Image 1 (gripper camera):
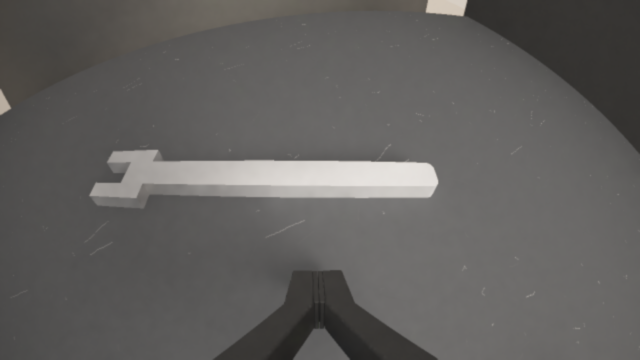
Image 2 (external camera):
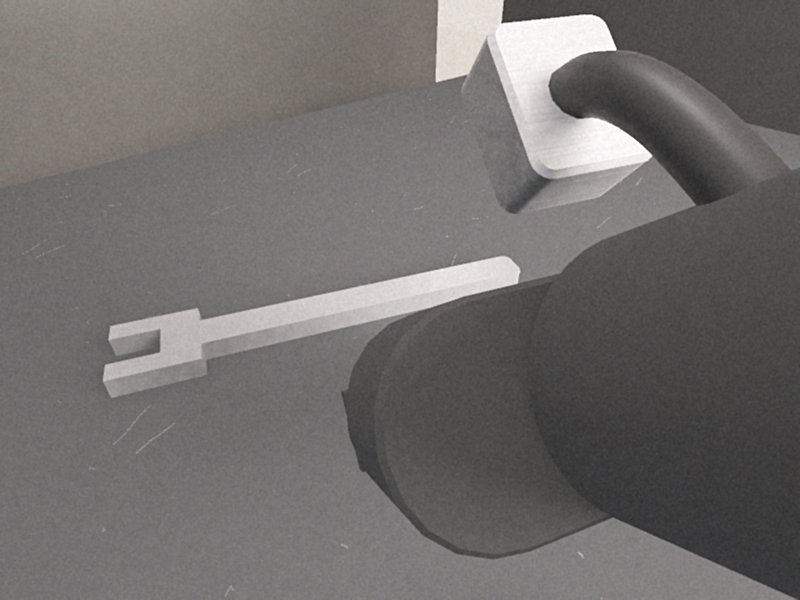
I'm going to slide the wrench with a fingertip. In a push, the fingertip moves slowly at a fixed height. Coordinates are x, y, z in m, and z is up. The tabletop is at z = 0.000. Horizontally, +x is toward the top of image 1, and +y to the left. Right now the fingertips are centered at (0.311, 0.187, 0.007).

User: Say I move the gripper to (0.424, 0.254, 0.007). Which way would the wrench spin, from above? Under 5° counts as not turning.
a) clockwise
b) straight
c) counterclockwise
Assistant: c

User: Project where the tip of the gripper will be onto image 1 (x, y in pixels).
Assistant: (229, 131)

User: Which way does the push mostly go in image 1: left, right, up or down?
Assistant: up

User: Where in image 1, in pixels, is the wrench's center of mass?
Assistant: (233, 178)
